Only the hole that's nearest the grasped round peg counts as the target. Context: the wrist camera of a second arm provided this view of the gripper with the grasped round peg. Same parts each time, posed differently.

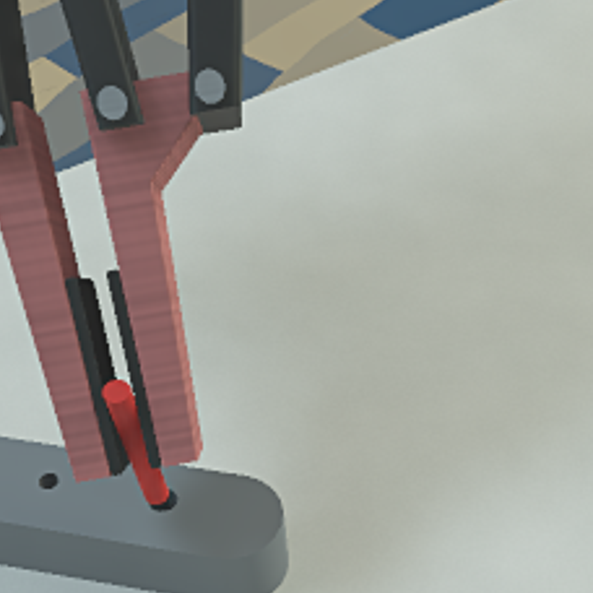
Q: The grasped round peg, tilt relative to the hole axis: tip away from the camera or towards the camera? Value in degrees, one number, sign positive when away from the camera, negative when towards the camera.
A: 5.1
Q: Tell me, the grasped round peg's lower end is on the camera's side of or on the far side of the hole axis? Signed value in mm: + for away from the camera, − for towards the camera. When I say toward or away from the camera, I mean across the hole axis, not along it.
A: -5.9
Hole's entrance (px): (162, 500)

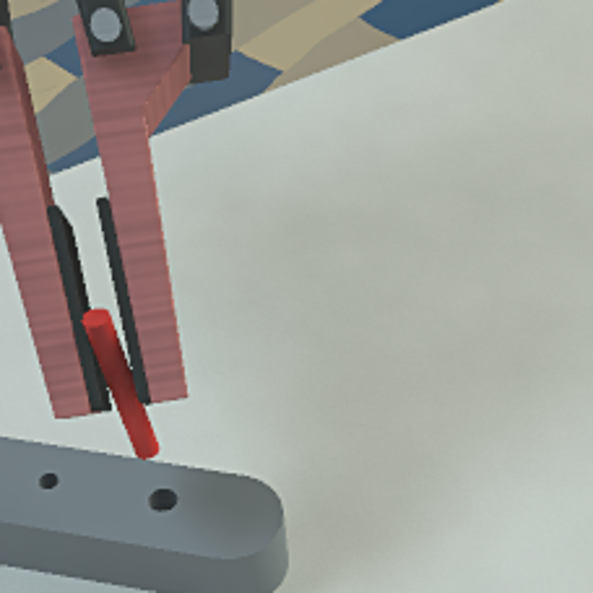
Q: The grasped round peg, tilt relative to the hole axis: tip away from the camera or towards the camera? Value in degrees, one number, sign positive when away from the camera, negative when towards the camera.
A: -4.6
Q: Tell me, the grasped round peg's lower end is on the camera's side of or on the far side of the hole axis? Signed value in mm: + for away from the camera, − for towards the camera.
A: -2.2
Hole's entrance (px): (162, 500)

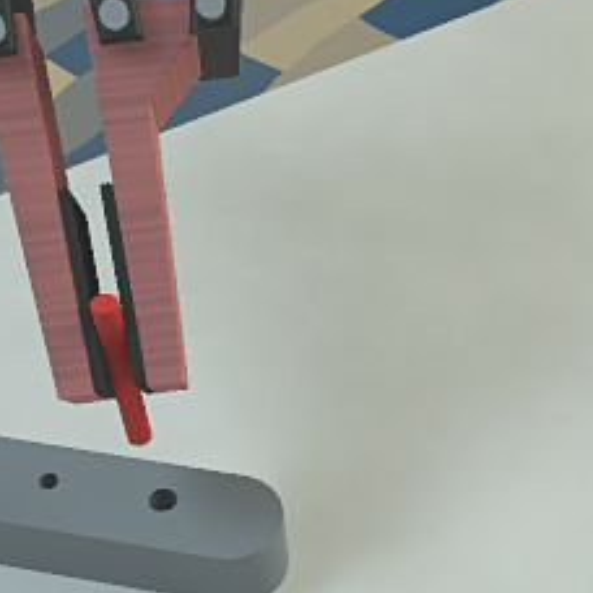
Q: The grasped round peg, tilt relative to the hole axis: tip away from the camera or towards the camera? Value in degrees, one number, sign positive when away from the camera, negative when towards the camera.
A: -2.3
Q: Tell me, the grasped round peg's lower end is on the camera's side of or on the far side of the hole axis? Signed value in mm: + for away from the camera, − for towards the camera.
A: 1.1
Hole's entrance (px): (162, 500)
